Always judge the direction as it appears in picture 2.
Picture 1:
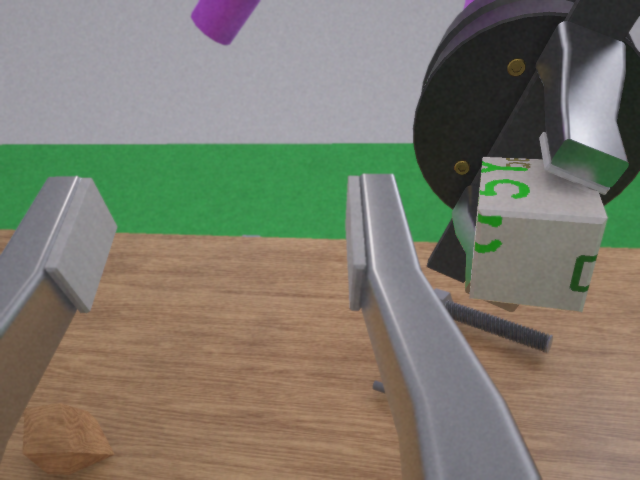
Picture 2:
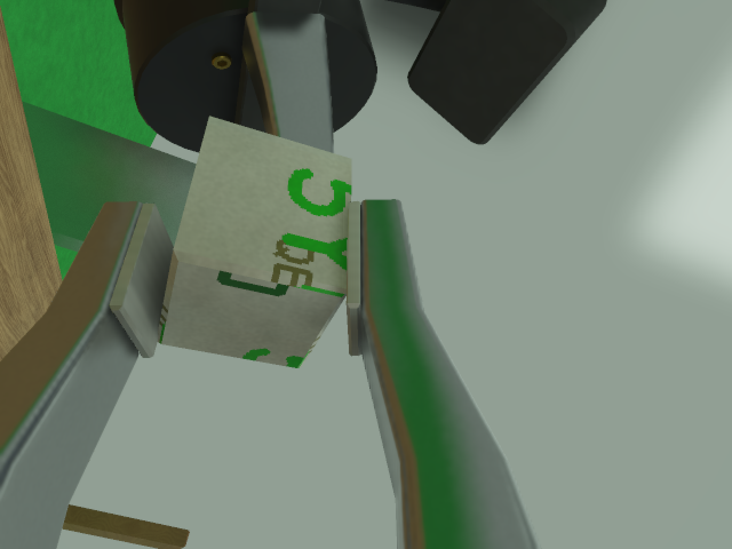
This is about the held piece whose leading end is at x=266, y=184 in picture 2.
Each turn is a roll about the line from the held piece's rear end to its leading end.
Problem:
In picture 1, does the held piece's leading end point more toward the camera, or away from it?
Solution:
toward
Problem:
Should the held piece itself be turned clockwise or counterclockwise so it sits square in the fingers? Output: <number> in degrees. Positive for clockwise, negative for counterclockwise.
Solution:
-22
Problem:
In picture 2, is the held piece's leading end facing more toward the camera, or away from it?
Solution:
away
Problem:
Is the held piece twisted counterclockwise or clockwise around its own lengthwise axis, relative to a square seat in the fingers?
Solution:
clockwise
